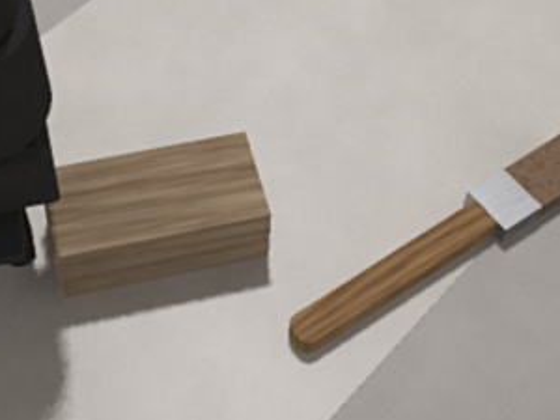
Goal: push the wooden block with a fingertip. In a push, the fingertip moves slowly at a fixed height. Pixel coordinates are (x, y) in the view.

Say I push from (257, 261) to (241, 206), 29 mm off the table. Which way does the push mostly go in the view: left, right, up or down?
up

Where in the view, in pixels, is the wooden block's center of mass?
(155, 213)

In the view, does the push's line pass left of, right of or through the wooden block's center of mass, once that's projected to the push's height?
Right of it

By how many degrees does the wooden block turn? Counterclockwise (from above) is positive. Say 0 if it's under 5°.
20
